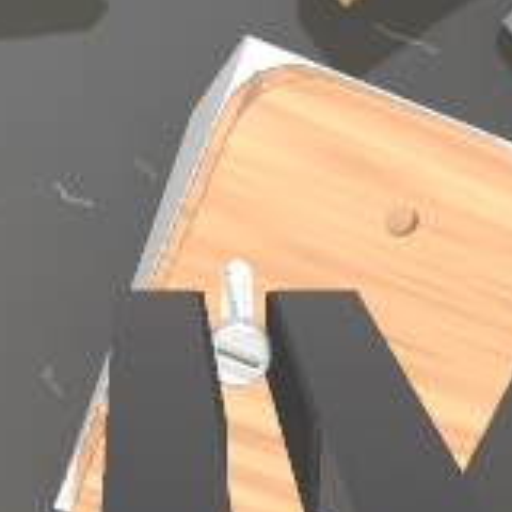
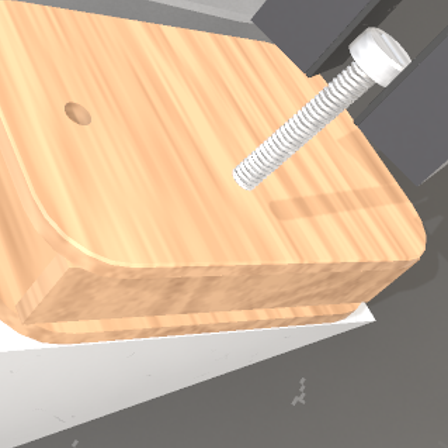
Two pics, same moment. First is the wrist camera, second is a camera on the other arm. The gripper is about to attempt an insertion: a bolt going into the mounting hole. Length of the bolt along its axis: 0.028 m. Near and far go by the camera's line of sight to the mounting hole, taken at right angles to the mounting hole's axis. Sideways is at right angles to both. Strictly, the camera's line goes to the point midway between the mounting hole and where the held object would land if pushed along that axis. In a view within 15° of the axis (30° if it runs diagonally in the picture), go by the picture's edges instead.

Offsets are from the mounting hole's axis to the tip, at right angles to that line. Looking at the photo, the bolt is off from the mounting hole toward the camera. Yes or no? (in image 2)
Yes

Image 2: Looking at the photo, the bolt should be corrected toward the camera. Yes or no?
No

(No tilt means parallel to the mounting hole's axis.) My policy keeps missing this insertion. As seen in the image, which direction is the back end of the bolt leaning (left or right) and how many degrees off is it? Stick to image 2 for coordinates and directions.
Right, 5 degrees

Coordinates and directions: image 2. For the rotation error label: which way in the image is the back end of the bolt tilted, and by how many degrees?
Right, 5°
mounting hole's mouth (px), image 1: (401, 221)
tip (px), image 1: (236, 273)
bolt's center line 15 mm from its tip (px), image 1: (237, 315)
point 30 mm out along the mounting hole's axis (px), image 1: (453, 281)
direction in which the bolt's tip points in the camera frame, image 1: [0.07, -0.36, 0.93]
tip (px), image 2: (242, 179)
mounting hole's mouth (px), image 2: (77, 113)
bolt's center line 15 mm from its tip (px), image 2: (318, 112)
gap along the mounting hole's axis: 0.0107 m
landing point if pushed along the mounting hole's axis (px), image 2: (199, 225)
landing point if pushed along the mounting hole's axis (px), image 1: (230, 253)

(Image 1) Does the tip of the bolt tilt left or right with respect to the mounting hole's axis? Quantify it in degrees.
6° right
